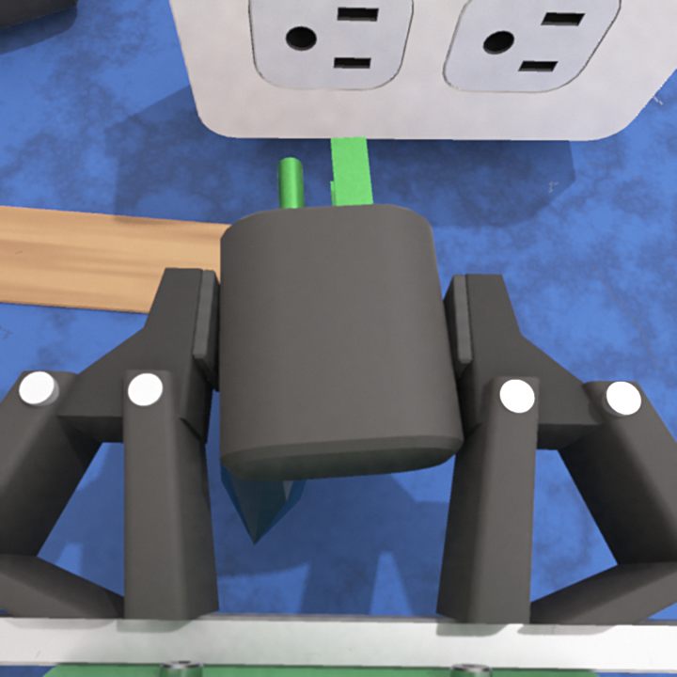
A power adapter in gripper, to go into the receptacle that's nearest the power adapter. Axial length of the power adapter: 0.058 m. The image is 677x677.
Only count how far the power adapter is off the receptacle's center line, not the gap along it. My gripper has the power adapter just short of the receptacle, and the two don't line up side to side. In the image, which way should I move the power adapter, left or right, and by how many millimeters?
Right, 3 mm

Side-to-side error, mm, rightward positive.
-3 mm

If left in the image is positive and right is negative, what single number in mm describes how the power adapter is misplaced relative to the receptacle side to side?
+3 mm

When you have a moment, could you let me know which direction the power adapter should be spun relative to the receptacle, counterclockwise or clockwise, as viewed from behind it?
Clockwise

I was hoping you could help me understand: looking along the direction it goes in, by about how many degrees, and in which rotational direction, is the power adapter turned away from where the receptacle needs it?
2° counterclockwise

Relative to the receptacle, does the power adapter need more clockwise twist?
Yes.

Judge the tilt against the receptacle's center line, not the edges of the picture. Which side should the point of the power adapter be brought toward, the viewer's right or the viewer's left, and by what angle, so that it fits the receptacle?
The viewer's right, 2°

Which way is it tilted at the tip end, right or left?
left

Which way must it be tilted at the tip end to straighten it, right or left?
right

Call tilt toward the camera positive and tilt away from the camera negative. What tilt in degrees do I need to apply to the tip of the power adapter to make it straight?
+4°

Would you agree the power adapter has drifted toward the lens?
No

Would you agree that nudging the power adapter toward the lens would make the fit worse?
No

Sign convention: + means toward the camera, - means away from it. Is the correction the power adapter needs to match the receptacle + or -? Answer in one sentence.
The correction is +.
